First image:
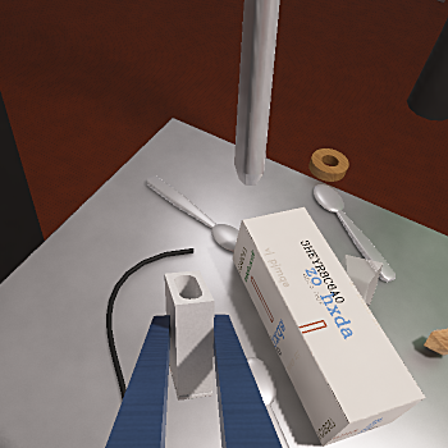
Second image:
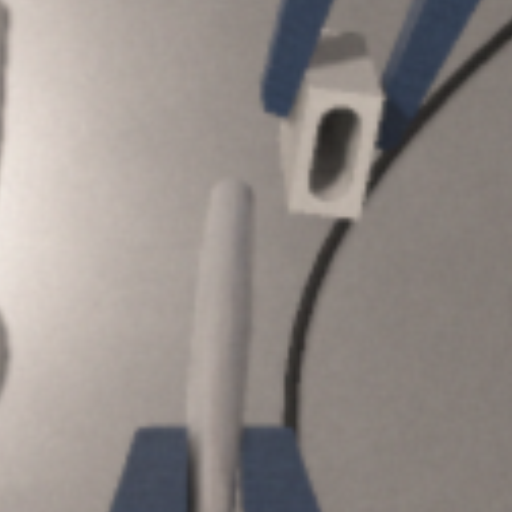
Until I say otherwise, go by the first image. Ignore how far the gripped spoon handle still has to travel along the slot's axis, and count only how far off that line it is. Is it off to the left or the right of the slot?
right

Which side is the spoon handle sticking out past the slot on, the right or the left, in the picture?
right

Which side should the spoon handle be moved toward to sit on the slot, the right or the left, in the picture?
left

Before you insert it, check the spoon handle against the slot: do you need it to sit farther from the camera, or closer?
Closer

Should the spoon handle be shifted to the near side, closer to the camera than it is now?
Yes

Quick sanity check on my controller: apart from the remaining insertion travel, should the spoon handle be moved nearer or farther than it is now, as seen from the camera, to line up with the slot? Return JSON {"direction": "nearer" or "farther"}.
{"direction": "nearer"}

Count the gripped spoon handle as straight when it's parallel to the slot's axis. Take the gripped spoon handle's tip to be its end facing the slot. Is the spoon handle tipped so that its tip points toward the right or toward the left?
Its tip points toward the left.
